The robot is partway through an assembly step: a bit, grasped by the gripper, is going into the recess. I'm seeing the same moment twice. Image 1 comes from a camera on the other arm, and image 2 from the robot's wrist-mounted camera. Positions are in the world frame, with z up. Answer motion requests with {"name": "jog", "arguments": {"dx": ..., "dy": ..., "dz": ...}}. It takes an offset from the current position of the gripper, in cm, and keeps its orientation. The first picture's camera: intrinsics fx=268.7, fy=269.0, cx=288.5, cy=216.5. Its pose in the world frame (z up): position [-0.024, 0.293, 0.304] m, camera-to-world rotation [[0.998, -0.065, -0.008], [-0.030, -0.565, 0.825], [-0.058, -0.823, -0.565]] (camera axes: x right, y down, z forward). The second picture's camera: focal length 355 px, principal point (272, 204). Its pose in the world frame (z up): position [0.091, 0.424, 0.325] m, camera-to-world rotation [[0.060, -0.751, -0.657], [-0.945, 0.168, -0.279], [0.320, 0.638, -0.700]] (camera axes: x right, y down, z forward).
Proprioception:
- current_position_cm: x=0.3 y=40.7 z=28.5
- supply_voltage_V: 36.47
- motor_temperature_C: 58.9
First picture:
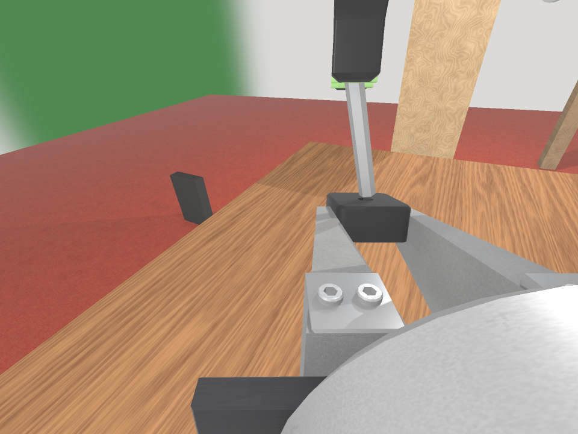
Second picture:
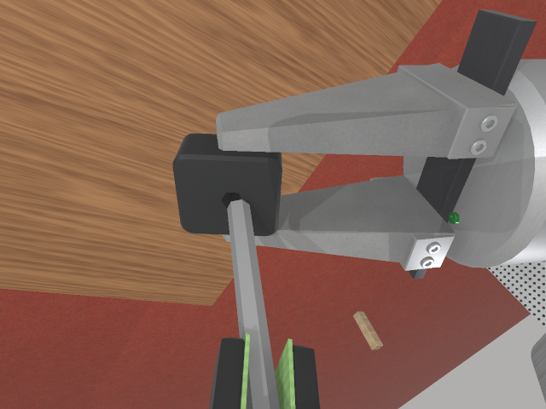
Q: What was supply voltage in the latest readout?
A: 36.47 V
